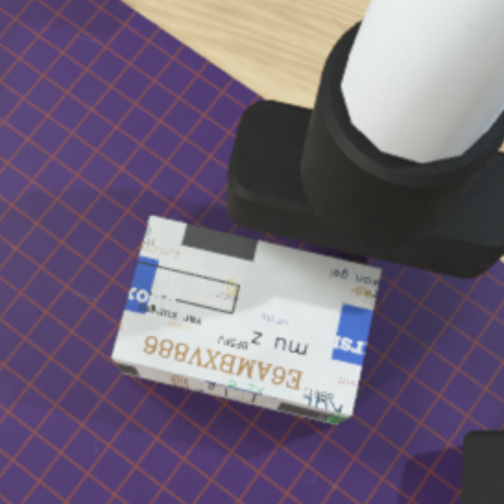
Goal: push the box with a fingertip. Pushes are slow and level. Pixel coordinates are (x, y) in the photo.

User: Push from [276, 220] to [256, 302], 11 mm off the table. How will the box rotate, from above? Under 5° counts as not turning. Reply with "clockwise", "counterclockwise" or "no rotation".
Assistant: no rotation
